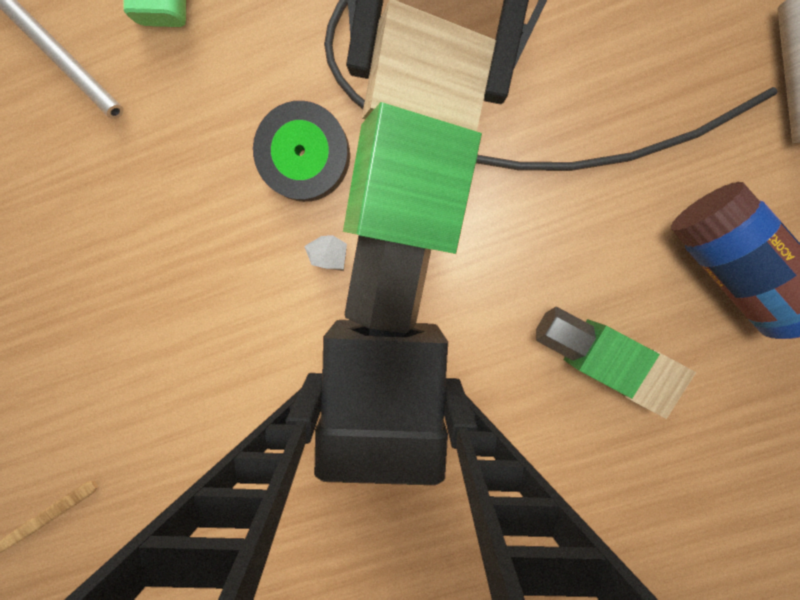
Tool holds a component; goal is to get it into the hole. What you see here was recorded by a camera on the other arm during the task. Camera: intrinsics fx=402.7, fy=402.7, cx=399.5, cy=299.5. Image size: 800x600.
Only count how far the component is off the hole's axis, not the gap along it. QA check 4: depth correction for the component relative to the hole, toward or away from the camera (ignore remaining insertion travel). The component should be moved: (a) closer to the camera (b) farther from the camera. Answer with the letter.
b
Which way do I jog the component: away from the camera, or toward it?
away
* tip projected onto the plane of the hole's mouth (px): [380, 331]
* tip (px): [380, 322]
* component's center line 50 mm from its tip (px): [413, 153]
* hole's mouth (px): [386, 329]
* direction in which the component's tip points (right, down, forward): [-0.19, 0.97, 0.14]
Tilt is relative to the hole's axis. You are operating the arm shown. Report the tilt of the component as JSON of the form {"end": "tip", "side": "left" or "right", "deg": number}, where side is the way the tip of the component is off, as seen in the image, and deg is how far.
{"end": "tip", "side": "left", "deg": 8}
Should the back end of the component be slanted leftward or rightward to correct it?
It should be slanted leftward.
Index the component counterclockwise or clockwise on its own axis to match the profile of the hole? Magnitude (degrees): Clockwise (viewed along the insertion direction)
clockwise, 15 deg
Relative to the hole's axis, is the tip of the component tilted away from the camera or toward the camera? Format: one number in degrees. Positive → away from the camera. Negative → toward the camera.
2
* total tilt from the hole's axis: 8 deg
